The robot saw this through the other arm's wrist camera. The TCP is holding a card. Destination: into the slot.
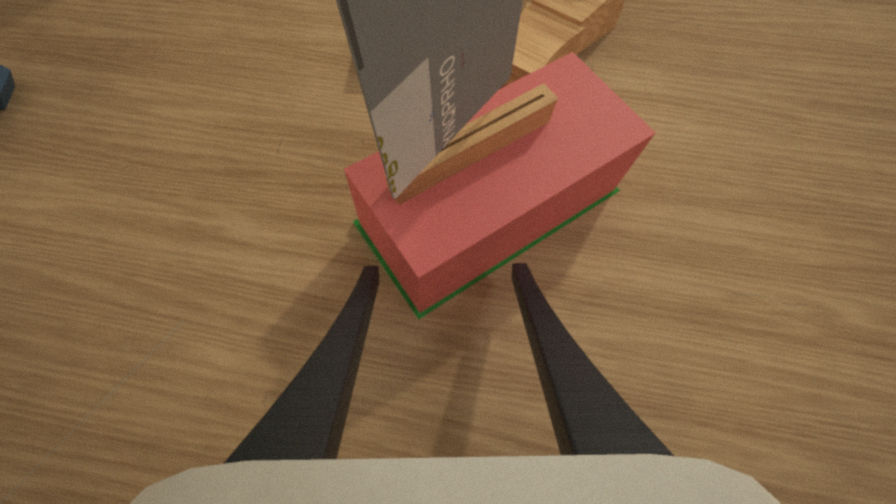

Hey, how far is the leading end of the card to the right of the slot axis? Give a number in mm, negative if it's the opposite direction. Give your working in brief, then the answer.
Leading end at (454,134), slot at (475,131)
Gap along the axis ≈ 4.2 mm
Pushed straight in, it lands at (453,143)
Its miss has a component of 20.0 px to the left
Scale that way ≈ 3.28 px/mm
Offset = 20.0 / 3.28 = 6.1 mm
Answer: -6.1
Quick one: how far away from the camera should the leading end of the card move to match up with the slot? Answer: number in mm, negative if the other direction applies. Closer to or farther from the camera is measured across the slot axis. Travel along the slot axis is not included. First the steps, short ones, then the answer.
Leading end at (454,134), slot at (475,131)
Gap along the axis ≈ 4.2 mm
Pushed straight in, it lands at (453,143)
Its miss has a component of 14.8 px nearer to the camera
Scale that way ≈ 2.66 px/mm
Offset = 14.8 / 2.66 = 5.6 mm
Answer: 5.6
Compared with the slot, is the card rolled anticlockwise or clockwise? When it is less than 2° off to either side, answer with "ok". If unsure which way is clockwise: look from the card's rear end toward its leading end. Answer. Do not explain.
Anticlockwise
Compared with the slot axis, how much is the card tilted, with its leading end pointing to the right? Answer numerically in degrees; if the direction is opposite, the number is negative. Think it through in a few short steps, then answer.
Leading end at (454,134)
30 mm back along its center line: (454,58)
If it were straight, that would be at (462,53)
The difference has a component of 7.0 px to the left
At about 4.3 px/mm, that's 7.0 / 4.3 = 1.6 mm
Its rear end leans asin(1.6 / 30) = 3° that way, so its leading end points to the right
Answer: 3
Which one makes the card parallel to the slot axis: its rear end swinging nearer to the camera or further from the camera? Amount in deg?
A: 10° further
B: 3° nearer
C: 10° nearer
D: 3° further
D
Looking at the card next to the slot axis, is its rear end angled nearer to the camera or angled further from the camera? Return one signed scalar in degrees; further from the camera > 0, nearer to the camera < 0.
-3
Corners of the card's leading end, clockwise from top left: (505,79), (507,80), (398,196), (395,194)
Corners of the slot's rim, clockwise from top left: (401,168), (539,95), (542,97), (404,171)
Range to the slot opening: 14.3 cm
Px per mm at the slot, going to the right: 3.3
